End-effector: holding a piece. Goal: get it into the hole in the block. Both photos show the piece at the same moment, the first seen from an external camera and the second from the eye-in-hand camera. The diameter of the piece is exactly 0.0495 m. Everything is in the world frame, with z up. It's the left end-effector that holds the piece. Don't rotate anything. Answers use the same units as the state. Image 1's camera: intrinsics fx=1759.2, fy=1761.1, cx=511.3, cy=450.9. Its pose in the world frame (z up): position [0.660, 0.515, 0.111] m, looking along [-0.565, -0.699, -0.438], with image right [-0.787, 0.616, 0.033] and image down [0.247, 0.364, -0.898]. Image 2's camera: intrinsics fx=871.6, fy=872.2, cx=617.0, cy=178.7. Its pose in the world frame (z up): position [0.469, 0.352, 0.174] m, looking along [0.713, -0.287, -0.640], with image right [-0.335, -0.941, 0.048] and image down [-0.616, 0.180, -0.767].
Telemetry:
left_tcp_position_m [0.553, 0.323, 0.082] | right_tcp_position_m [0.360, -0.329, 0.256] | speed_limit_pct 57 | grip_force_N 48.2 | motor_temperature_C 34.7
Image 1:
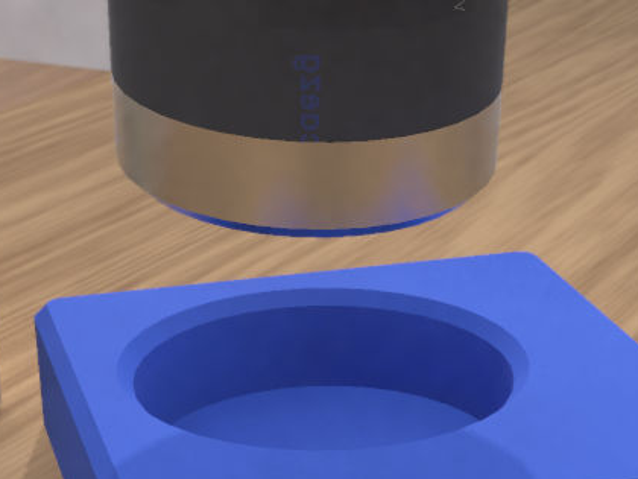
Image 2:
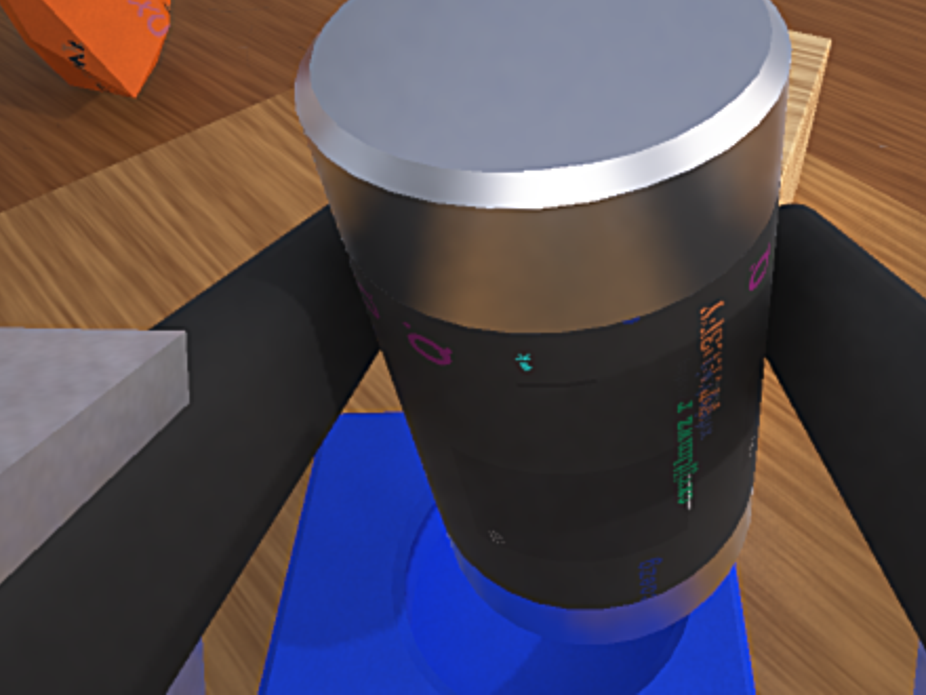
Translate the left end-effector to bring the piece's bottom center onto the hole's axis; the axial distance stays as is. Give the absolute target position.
[0.556, 0.331, 0.082]

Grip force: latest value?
48.2 N

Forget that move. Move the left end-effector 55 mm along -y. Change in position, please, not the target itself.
[0.000, -0.055, 0.000]
